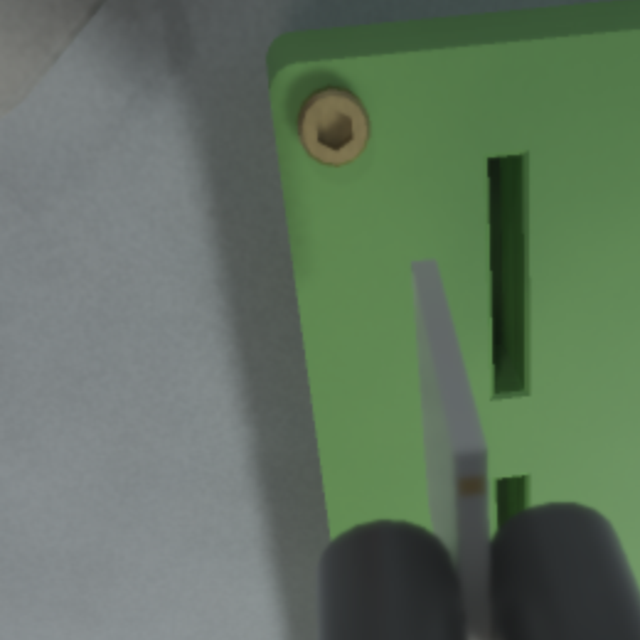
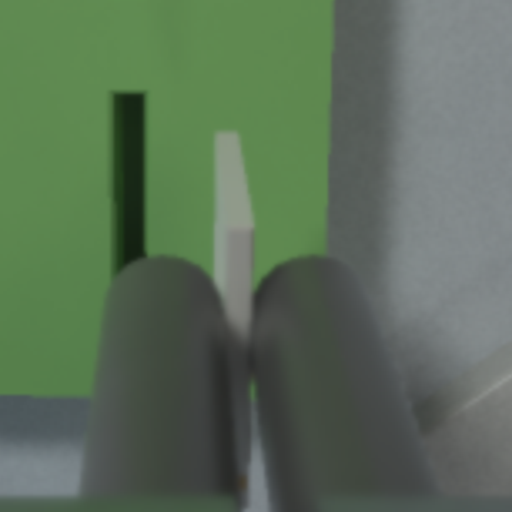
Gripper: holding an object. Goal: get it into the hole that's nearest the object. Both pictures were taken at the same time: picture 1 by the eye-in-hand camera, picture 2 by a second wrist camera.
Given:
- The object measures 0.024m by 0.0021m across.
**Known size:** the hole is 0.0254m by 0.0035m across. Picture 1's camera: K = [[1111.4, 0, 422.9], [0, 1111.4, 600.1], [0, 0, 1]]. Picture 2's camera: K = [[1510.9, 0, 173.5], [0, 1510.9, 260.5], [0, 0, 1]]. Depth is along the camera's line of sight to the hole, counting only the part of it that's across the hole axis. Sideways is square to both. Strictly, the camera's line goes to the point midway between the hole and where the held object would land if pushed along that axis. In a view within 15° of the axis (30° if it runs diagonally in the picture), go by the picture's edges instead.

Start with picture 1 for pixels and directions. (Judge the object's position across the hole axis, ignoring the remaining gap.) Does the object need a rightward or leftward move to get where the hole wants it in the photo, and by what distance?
Rightward, 10.6 mm
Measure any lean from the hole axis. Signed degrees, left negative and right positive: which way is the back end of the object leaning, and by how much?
-2°
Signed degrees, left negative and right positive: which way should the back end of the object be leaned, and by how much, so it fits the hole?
+2°
